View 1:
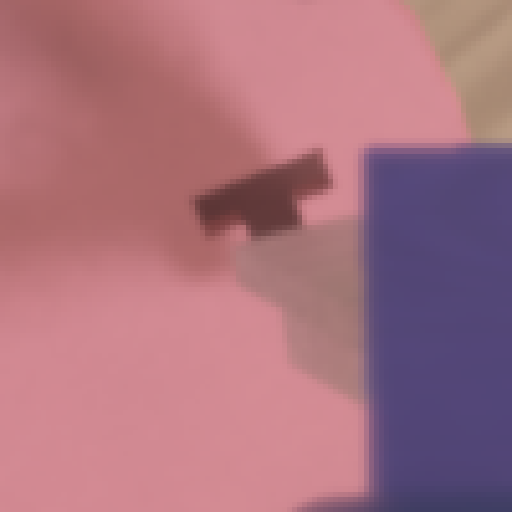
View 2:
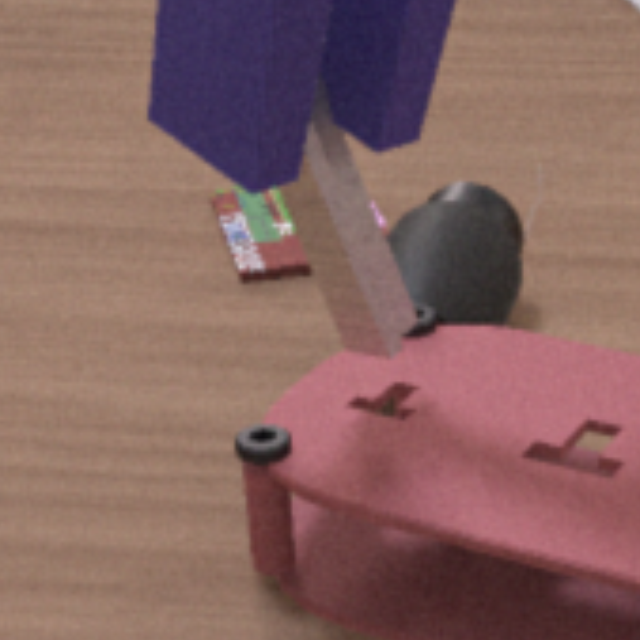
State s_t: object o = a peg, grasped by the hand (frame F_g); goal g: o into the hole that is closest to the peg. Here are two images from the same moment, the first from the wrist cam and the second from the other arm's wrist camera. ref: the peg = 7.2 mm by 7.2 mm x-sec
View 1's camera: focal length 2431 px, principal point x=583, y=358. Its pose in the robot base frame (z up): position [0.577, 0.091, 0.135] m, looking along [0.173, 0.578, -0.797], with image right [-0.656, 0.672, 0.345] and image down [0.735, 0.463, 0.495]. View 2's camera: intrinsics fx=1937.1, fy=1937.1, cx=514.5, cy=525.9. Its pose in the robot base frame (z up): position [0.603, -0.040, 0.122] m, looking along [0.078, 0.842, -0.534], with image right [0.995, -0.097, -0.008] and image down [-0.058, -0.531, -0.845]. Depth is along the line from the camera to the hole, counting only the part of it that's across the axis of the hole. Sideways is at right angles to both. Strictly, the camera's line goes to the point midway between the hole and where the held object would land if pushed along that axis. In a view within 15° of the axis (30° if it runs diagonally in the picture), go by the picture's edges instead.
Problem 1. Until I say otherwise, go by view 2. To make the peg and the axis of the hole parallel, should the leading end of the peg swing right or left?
Left
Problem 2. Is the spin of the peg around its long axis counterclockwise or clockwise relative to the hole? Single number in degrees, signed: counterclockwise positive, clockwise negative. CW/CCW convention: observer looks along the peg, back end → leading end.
-14
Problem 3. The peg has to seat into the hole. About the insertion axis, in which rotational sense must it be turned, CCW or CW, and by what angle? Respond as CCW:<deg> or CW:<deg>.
CCW:14
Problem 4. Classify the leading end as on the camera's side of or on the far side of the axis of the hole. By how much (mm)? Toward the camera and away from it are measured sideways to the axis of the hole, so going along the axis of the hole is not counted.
Camera's side, 0.7 mm
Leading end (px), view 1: x=302, y=294
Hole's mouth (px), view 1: x=276, y=229
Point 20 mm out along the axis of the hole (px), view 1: x=375, y=411
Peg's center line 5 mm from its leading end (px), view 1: x=343, y=315
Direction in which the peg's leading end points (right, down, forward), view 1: [-0.52, -0.24, 0.82]
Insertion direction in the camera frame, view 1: [-0.35, -0.50, 0.80]
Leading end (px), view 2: x=389, y=337
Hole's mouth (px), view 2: x=391, y=398
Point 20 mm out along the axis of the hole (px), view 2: x=383, y=236
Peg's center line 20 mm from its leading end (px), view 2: x=324, y=180
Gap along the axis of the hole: 8.1 mm
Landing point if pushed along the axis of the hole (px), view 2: x=392, y=401
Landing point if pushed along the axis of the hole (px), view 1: x=266, y=225
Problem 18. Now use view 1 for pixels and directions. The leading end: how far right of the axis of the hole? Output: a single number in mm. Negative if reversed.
-0.4
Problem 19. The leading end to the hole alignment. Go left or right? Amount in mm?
Right, 0.4 mm
